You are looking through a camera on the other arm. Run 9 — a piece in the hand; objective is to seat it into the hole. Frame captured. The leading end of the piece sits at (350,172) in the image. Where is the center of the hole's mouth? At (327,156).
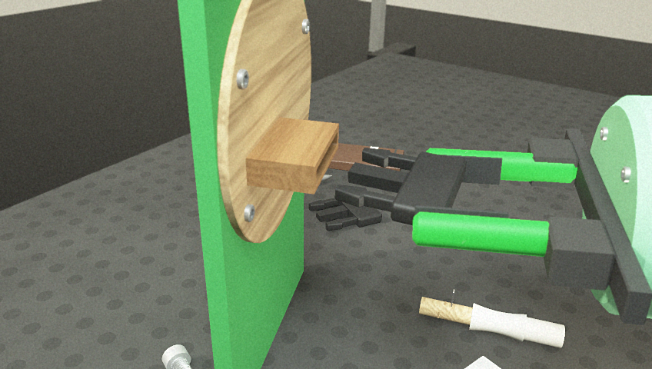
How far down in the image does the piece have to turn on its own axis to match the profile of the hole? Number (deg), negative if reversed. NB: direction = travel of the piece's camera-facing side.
-6.5
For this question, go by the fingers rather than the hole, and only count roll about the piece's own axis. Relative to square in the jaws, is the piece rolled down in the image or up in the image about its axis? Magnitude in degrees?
down, 6.5°
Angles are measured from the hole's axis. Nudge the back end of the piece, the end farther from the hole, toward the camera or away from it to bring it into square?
Away from it
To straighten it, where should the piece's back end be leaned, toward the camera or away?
It should be leaned away from the camera.
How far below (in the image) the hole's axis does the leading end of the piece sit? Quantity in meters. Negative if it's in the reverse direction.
0.0051
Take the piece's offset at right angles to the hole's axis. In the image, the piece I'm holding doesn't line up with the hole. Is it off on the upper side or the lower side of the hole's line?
lower
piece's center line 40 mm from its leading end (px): (450,192)
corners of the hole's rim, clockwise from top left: (337,131), (337,144), (316,184), (316,170)
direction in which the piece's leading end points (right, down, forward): [-0.92, -0.20, 0.34]
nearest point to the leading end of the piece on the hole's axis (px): (352,159)
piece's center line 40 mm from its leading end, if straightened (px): (452,184)
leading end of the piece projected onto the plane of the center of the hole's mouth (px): (326,169)
